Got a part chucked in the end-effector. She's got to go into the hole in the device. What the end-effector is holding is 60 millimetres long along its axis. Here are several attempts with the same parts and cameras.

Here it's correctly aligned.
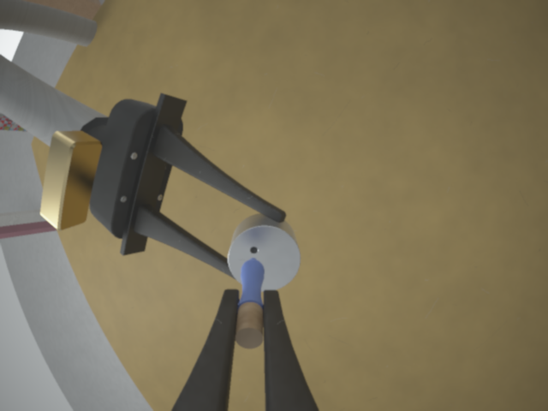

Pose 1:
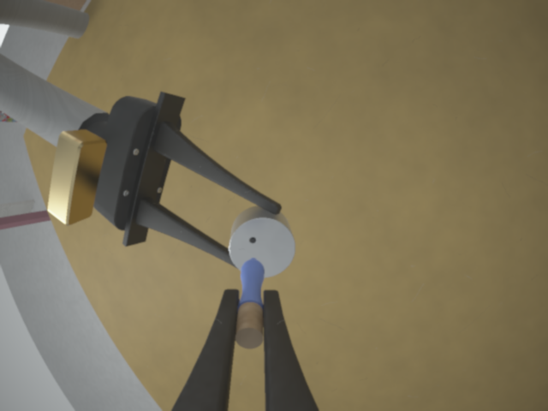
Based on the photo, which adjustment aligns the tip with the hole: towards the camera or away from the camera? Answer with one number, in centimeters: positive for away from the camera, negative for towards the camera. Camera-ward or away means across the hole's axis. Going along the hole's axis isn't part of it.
0.19
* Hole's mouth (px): [252, 240]

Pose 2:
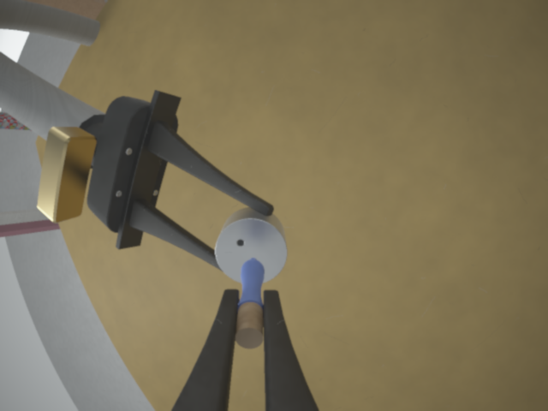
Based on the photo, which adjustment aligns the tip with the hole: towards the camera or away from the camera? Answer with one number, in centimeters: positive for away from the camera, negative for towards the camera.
-0.18
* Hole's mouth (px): [240, 243]

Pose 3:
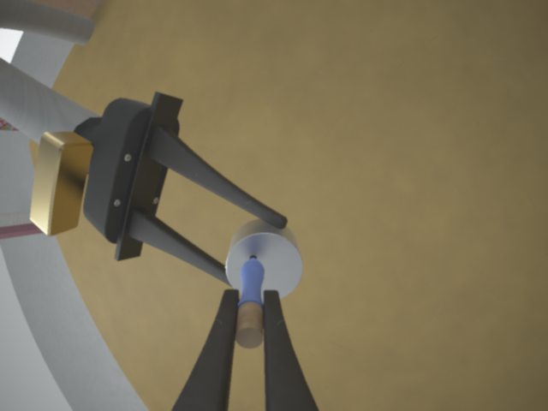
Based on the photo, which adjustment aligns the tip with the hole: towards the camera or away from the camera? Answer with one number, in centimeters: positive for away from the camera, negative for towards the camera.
0.00
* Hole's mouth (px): [253, 258]

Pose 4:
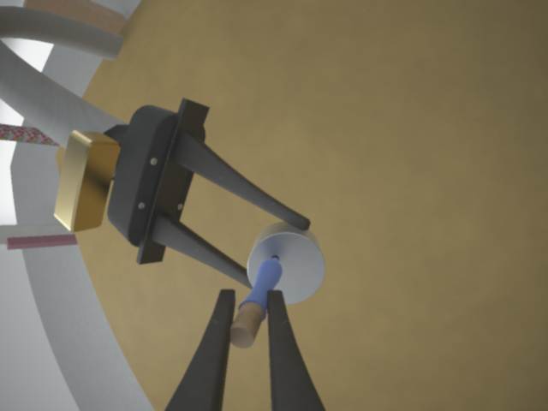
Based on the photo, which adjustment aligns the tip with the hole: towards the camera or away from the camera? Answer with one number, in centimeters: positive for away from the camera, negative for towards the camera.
0.00
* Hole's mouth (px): [275, 259]

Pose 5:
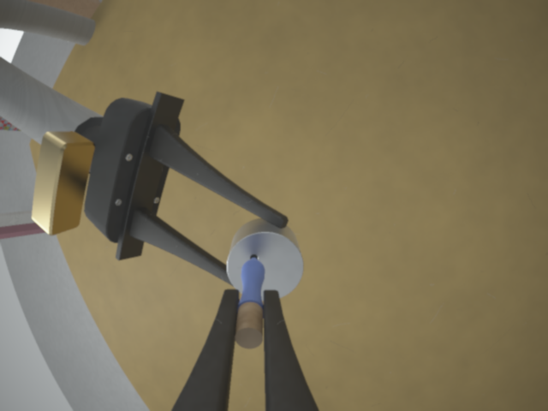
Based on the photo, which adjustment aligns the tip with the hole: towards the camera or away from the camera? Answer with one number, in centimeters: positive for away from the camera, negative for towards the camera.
0.00
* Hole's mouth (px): [254, 258]

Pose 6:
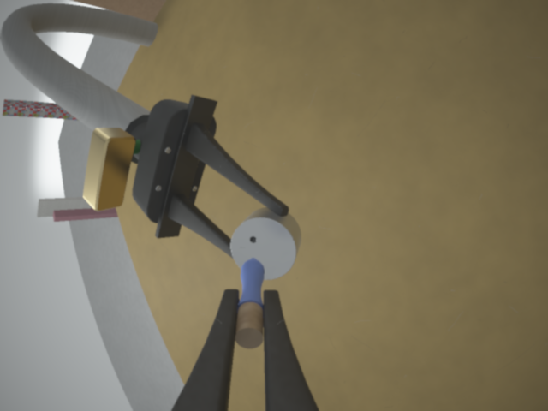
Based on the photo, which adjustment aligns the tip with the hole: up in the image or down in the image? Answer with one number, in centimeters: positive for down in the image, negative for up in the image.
0.00
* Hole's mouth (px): [253, 239]

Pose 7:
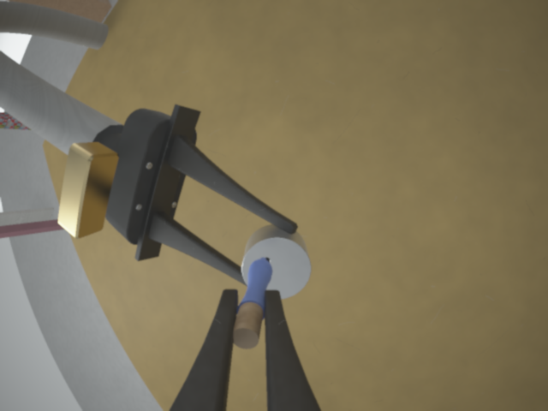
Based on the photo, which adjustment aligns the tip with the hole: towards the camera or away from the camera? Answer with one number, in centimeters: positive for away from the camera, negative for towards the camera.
0.88
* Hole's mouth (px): [266, 260]
